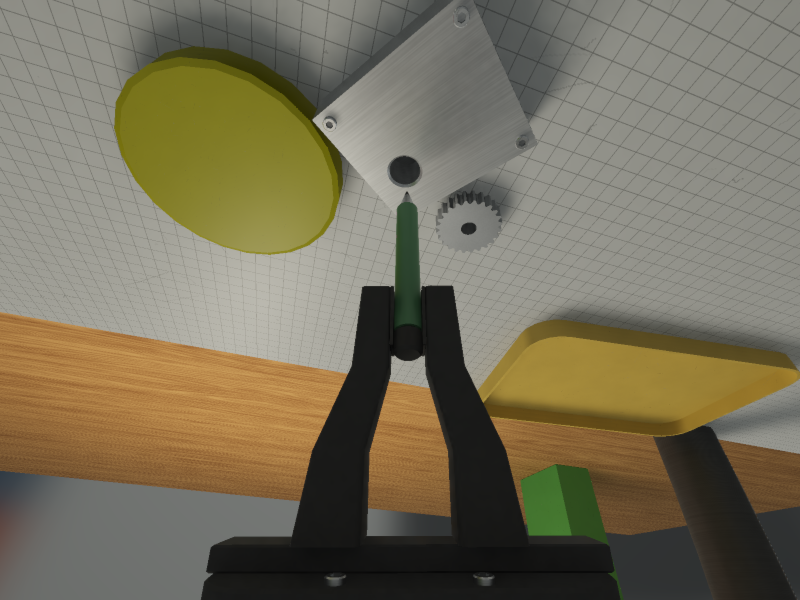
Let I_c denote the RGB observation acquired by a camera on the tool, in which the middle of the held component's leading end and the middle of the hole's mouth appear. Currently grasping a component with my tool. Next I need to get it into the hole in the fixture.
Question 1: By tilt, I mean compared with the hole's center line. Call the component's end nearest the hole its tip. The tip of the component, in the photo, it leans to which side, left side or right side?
left
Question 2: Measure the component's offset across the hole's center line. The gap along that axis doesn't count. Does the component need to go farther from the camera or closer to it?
Closer to the camera, by 4 mm.
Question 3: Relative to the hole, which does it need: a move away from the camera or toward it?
toward
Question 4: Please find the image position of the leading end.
x=407, y=192
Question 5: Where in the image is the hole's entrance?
x=404, y=171
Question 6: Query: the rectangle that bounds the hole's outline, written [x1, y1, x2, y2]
[389, 157, 420, 185]
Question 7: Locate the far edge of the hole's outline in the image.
x=404, y=185
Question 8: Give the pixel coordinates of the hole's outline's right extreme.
x=420, y=173
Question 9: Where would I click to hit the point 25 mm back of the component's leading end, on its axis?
x=407, y=225
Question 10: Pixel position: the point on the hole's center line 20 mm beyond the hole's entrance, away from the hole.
x=403, y=195
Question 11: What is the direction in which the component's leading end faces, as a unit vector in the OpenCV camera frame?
[0.00, -0.77, 0.64]
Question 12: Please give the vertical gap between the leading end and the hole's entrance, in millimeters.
10
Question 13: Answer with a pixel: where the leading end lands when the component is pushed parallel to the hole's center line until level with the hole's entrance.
x=407, y=180
